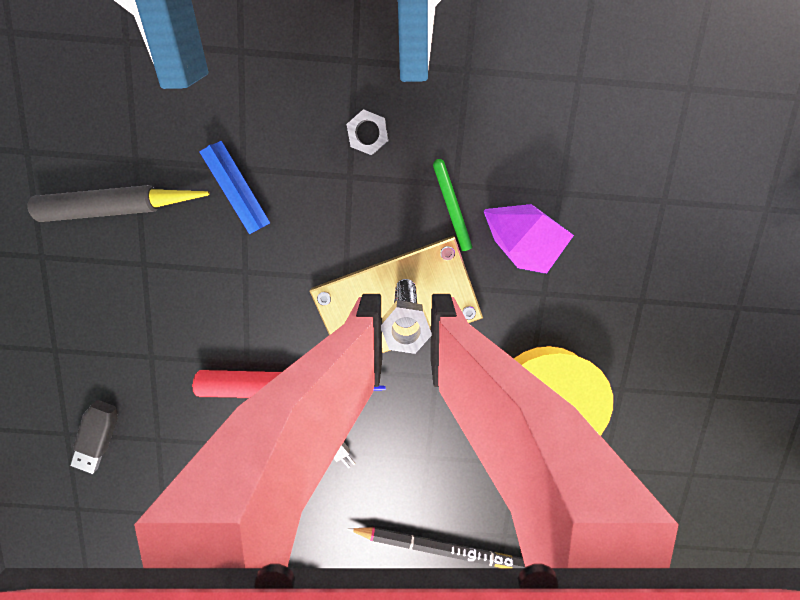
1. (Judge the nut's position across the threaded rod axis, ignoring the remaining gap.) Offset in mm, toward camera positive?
2 mm
